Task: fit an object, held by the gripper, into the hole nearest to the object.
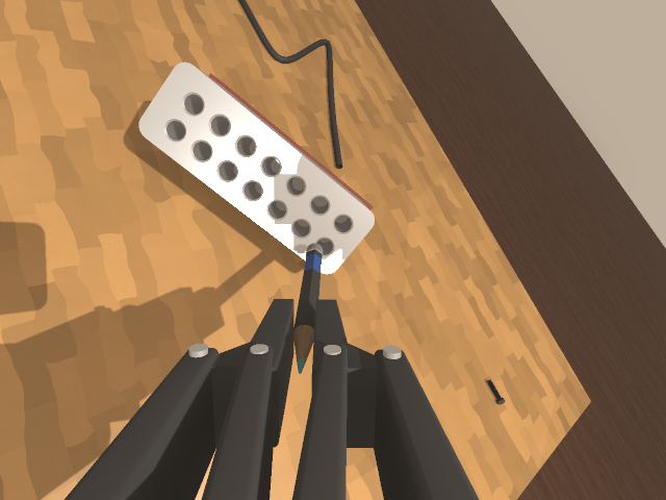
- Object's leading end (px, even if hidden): (314, 250)
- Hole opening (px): (324, 247)
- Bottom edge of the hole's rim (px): (324, 255)
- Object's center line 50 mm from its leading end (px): (310, 286)
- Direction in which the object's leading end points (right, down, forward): [0.00, -0.34, 0.94]

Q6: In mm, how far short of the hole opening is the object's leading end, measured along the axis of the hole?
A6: Hard to tell from nearly end-on: about 0 to 23 mm. A side view would settle it.
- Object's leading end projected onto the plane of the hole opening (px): (315, 246)

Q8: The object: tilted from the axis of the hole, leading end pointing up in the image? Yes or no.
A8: Yes

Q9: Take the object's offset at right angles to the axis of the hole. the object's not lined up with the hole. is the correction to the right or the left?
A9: to the right

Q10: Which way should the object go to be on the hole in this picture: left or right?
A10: right

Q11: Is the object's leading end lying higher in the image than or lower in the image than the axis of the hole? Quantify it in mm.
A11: 0 mm

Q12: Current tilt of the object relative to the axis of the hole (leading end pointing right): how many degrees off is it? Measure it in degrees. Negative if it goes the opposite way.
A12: 1

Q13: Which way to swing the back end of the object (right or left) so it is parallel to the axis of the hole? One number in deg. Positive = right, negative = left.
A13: 1
